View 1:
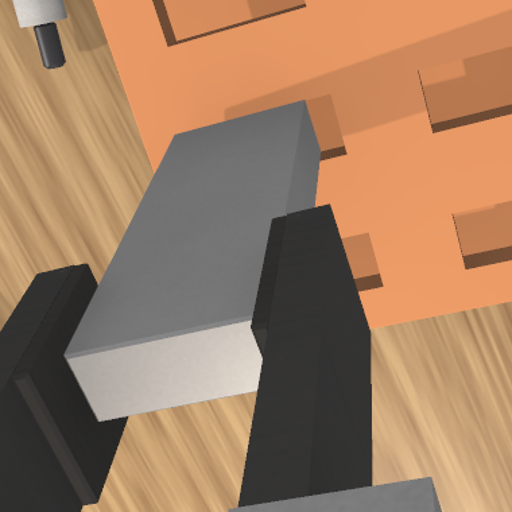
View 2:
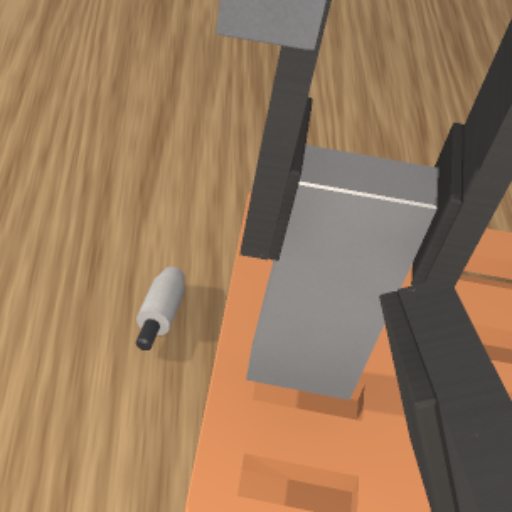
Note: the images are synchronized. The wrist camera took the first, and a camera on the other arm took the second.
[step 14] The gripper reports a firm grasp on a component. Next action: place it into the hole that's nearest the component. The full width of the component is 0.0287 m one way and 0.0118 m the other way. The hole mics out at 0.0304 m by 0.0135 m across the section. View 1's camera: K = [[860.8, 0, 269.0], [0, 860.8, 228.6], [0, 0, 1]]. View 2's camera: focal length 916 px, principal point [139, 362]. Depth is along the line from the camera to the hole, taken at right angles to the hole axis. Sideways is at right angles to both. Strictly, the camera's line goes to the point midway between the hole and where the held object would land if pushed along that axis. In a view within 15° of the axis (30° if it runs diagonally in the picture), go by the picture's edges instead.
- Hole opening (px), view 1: [270, 142]
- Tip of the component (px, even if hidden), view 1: [247, 142]
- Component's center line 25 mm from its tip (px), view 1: [231, 194]
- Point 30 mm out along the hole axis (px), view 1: [247, 186]
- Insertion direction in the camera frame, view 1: [0.14, -0.36, 0.92]
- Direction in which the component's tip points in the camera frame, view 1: [0.10, -0.48, 0.87]
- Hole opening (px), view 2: [309, 391]
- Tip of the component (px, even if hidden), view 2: [299, 373]
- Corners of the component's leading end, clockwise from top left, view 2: [253, 347], [350, 366], [347, 399], [247, 379]
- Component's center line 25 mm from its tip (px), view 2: [317, 321]
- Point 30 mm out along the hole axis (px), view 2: [332, 318]
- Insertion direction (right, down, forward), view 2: [-0.06, 0.64, 0.76]
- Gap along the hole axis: 4 mm
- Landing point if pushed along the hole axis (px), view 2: [296, 382]
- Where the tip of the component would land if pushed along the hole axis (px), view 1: [251, 136]

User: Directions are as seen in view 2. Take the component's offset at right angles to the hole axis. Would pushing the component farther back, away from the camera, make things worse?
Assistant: Yes

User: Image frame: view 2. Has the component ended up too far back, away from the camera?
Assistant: Yes

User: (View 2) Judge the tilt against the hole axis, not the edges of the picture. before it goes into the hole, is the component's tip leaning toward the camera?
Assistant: no

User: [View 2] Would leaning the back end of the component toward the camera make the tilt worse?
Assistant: Yes

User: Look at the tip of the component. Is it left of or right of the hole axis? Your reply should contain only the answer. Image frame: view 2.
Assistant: Left

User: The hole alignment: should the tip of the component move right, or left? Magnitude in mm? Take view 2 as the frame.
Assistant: 4 mm right
